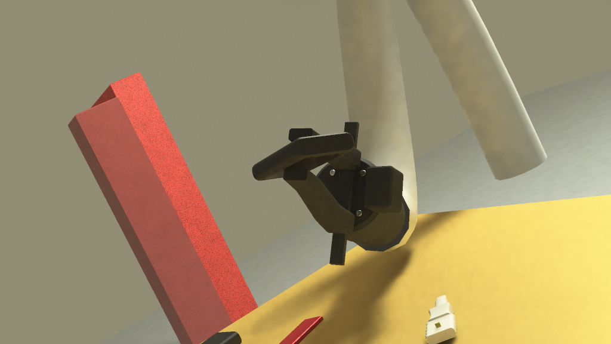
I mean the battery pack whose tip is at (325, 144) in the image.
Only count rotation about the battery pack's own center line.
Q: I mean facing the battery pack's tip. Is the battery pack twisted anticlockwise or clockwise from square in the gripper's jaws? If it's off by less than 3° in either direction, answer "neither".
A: anticlockwise
